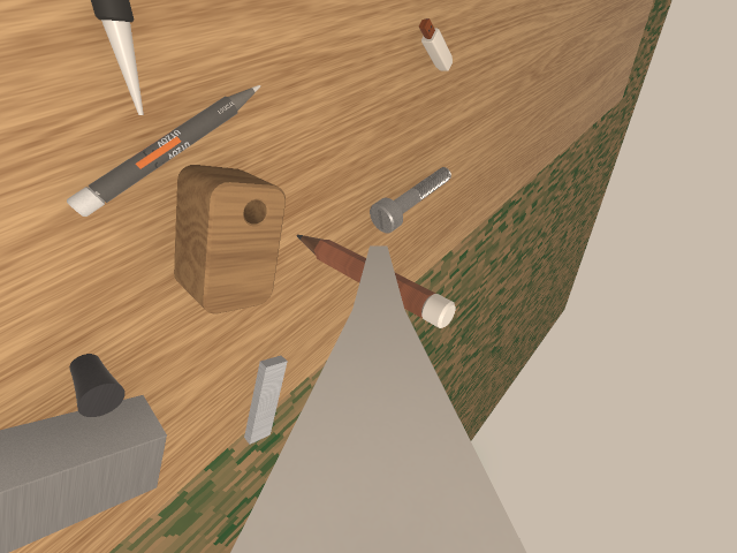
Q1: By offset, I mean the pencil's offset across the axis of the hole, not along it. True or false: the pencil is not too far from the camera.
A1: True
